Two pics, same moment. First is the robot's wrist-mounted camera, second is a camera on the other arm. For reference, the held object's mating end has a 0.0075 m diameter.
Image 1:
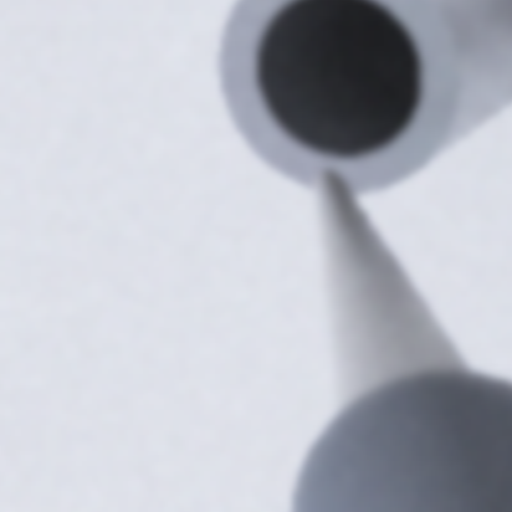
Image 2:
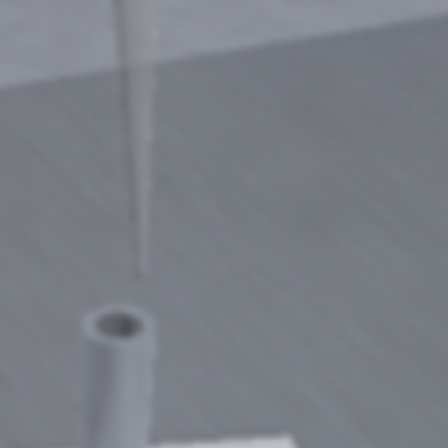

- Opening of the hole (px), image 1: [339, 73]
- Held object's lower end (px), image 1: [329, 185]
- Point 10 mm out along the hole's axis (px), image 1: [301, 93]
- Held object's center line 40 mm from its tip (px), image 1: [424, 447]
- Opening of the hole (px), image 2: [118, 325]
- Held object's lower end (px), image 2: [140, 274]
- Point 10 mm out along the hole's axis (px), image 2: [121, 267]
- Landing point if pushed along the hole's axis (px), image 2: [137, 314]
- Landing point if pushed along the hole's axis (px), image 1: [355, 168]

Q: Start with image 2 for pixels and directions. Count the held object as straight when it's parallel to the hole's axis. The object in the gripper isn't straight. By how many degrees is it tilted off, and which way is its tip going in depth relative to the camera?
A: 16°, tip toward the camera

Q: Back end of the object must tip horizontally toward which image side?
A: Right

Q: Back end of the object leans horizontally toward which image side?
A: Left

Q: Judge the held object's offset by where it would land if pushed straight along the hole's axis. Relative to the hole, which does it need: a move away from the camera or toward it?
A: toward

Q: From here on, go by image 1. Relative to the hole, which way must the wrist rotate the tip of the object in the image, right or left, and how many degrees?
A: Right, 14 degrees

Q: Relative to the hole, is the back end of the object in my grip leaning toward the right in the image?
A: Yes

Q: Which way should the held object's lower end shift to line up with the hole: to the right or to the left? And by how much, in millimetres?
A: 0 mm
